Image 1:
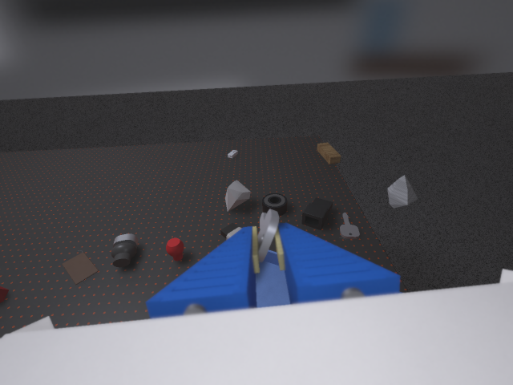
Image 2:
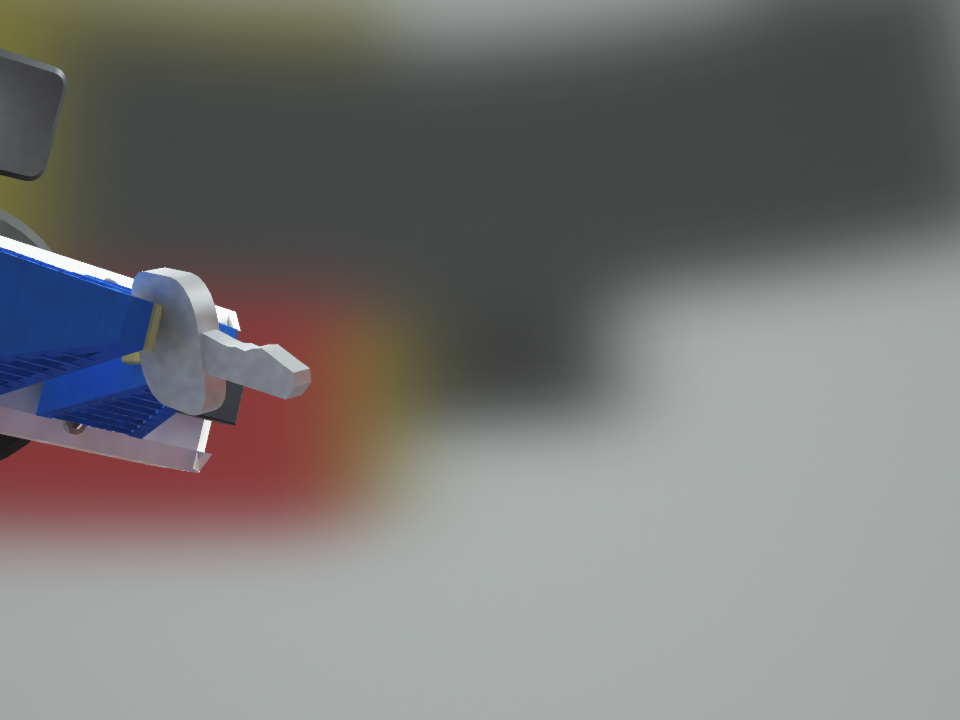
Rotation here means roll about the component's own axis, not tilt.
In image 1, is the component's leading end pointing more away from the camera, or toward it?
Away

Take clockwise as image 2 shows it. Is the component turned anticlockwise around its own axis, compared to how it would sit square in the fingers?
Yes

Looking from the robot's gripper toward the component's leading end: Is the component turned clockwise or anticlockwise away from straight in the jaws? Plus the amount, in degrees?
Clockwise, 27.4°
